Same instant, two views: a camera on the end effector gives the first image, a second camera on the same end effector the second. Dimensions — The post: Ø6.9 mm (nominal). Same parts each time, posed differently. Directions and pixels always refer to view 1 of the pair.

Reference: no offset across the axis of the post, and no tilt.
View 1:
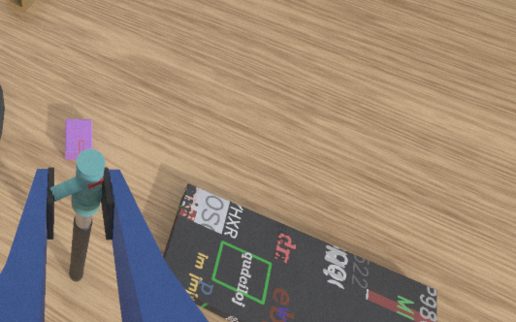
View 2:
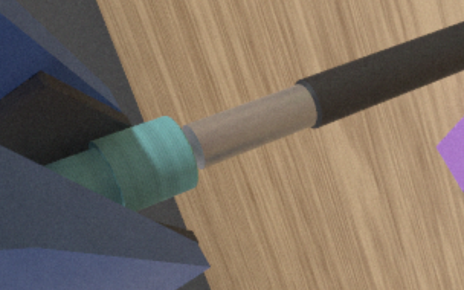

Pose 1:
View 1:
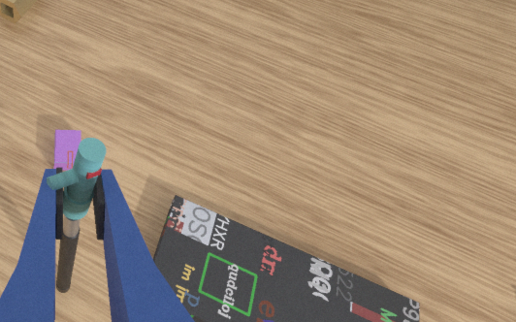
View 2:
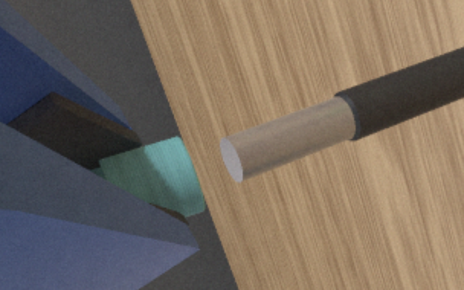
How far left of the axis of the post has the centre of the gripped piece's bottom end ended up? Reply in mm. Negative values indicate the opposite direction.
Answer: 0

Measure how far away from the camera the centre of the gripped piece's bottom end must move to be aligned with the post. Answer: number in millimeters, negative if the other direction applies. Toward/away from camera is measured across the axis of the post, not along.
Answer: 0
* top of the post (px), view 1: [72, 212]
